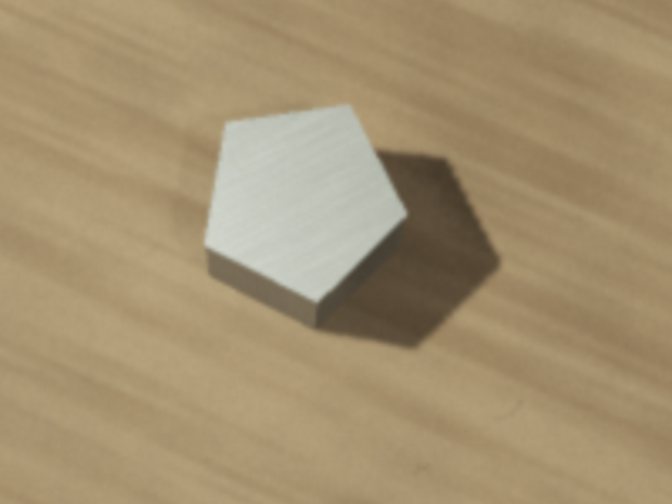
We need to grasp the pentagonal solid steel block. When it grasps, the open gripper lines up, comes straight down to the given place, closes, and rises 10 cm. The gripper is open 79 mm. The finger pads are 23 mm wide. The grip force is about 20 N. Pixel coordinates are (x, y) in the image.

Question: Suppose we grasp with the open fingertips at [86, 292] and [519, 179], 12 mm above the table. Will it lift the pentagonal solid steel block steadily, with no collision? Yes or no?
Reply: Yes
